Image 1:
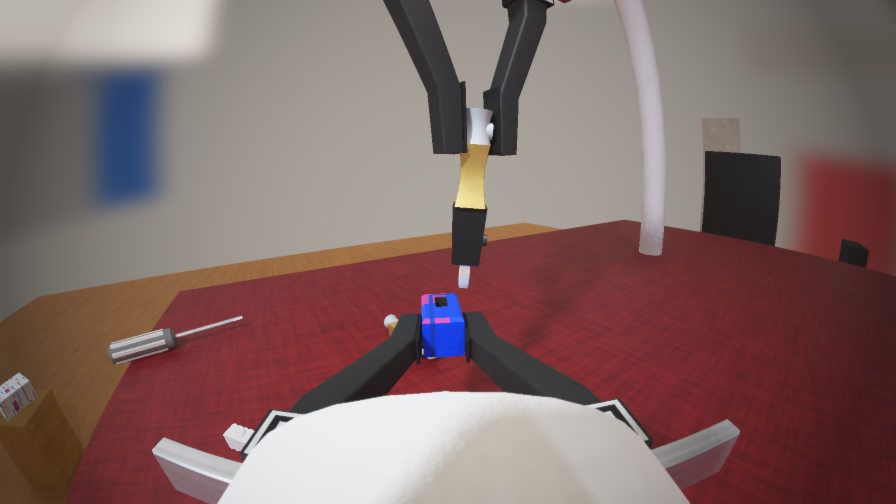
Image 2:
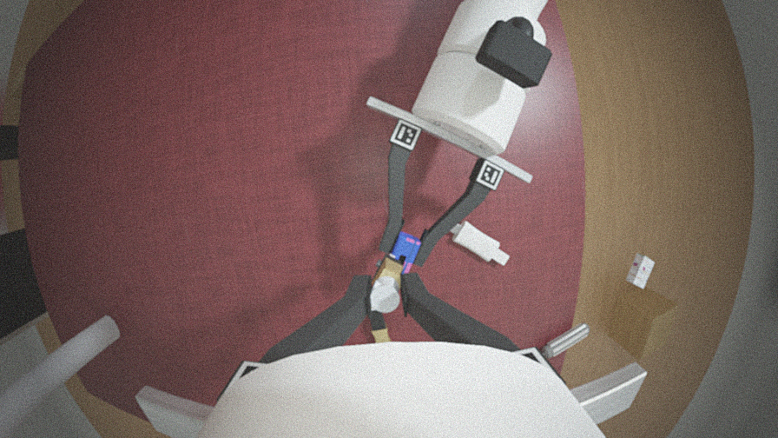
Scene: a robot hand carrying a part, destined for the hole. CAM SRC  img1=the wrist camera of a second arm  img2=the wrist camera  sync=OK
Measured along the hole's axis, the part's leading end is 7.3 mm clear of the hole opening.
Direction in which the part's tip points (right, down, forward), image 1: [-0.06, 0.96, 0.27]
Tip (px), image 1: (463, 284)
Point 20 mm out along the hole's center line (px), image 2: (403, 272)
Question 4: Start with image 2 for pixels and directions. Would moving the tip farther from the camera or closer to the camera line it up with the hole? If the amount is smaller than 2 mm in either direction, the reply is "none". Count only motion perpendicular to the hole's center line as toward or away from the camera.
Farther
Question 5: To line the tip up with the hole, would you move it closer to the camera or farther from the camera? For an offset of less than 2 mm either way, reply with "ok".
Farther
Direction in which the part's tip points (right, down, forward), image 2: [0.03, -0.09, 1.00]
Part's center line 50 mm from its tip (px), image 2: (386, 285)
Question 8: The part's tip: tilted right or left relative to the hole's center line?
Right
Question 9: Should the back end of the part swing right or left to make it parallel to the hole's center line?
Right
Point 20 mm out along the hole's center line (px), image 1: (439, 254)
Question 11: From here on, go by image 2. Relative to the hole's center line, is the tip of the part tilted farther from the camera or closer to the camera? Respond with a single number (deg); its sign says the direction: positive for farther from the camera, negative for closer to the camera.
5.0
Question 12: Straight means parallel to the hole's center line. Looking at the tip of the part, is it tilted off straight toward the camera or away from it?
Away
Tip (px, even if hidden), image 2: (389, 260)
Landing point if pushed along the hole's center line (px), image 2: (388, 257)
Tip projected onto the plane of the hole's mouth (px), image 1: (463, 300)
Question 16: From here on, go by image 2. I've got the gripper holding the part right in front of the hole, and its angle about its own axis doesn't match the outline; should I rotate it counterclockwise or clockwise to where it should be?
Rotate it 7.2° counterclockwise.
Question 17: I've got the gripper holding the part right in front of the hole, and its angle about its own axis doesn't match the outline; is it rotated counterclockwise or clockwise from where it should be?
It's rotated 7.2° clockwise from where it should be.
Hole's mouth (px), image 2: (400, 262)
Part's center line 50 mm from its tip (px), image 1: (473, 158)
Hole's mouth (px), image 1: (441, 301)
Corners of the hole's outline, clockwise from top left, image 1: (435, 297), (445, 296), (447, 306), (436, 306)
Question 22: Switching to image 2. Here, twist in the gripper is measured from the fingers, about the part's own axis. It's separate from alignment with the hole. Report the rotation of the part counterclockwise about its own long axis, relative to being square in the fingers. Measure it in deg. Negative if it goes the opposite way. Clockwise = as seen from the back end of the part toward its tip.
-30.4
